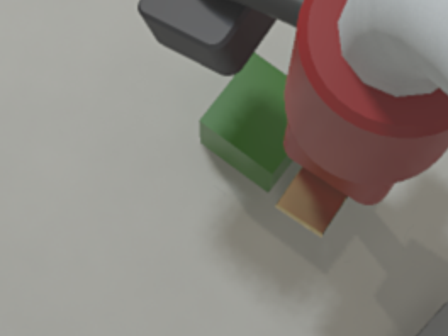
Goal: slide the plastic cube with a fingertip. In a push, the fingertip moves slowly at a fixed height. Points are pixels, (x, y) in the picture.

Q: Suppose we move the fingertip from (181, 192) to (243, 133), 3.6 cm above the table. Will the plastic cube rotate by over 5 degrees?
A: No
